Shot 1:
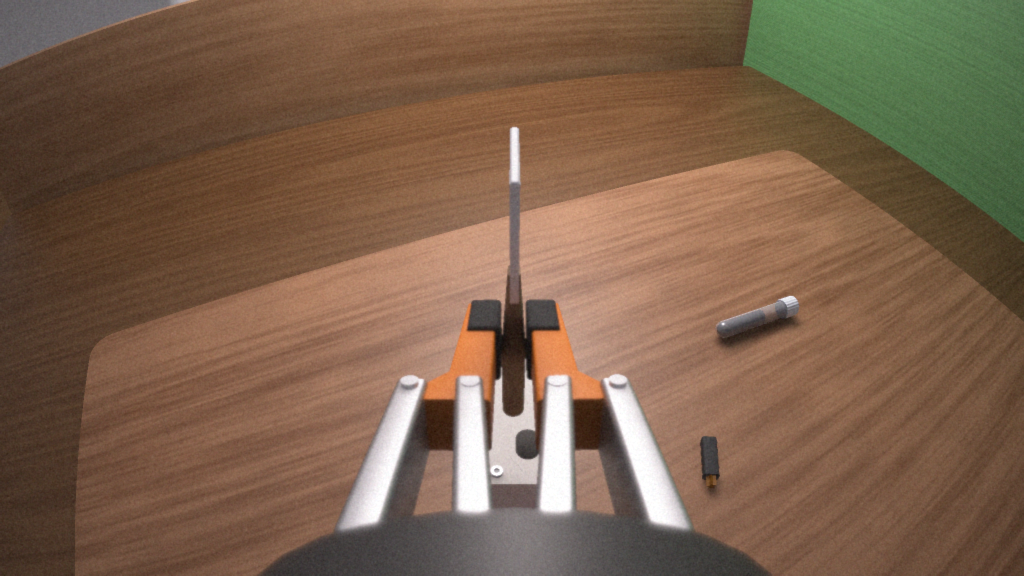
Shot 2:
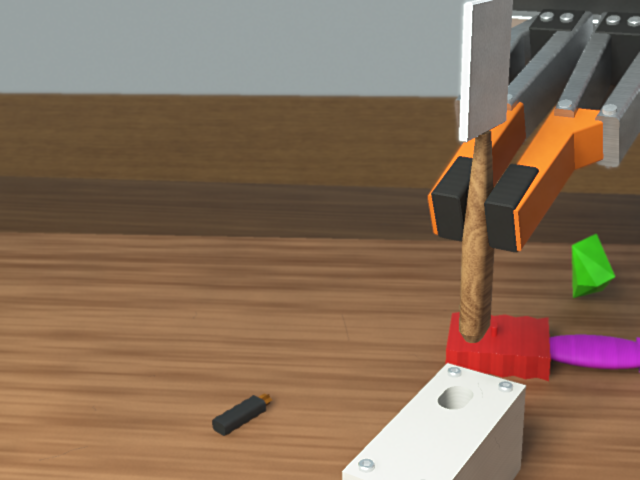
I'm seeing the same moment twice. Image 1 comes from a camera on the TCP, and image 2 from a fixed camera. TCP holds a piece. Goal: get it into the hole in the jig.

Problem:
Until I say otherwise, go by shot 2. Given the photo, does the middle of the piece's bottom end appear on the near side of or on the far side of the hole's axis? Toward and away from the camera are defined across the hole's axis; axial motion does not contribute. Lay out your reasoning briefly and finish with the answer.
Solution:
Shot 2: bottom at (474, 337), hole at (455, 397)
Shot 1: bottom at (513, 408), hole at (527, 444)
Let g be the gap along the axis, d the offset away from shot 2's camera, and s the offset to the right in shot 2
s ≈ 5.7 mm
In shot 2 it looks 20.2 mm out along the axis: 0.84 g + 0.54 d - 0.01 s = 20.2
In shot 1 it looks 13.8 mm out along the axis: 0.55 g - 0.75 d - 0.37 s = 13.8
Solving: g = 25.7 mm, d = -2.4 mm
So: near side
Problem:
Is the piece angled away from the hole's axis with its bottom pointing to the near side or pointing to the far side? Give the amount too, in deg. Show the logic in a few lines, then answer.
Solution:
If it were straight, the piece would be seen about 61° from end-on
It's seen about 63° from end-on
Its top leans 63 - 61 = 2° to the far side, so its bottom points to the near side
So: near side, 2°
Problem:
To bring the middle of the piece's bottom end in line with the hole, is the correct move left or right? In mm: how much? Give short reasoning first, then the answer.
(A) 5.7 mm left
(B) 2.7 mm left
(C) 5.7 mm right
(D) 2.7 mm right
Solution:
Bottom at (474, 337), hole at (455, 397)
Gap along the axis ≈ 25.6 mm
Pushed straight in, it lands at (471, 402)
Its miss has a component of 16.4 px right
Scale that way ≈ 2.89 px/mm
Offset = 16.4 / 2.89 = 5.7 mm
So: A
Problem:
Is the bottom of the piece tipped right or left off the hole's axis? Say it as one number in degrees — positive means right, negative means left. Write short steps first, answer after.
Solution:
Bottom at (474, 337)
50 mm back along its center line: (480, 196)
If it were straight, that would be at (479, 198)
The difference has a component of 1.4 px right
At about 3.22 px/mm, that's 1.4 / 3.22 = 0.4 mm
Its top leans asin(0.4 / 50) = 0° that way
So: 0
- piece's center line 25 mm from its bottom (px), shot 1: (513, 368)
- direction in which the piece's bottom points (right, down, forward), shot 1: [0.00, 0.74, 0.68]
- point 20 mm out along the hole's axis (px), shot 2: (456, 348)
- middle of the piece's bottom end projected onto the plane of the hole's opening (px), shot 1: (513, 444)
